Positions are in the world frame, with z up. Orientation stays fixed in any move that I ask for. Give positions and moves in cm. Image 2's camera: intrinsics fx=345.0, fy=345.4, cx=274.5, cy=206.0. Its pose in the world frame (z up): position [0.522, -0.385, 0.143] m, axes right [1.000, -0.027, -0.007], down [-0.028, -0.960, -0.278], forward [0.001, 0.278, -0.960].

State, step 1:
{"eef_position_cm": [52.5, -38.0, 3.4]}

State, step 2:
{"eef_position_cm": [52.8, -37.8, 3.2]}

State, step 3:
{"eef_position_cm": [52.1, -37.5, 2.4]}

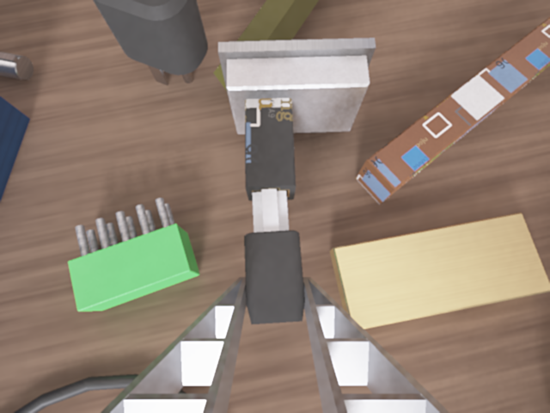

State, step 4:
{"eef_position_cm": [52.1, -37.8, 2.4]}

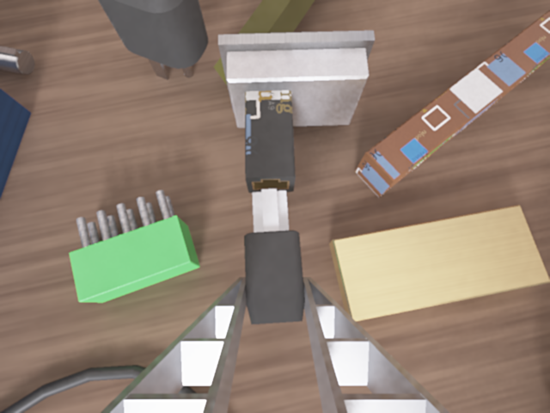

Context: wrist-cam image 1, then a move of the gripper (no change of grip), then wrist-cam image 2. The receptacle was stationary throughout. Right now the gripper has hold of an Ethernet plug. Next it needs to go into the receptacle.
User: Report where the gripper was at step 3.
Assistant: [52.1, -37.5, 2.4]
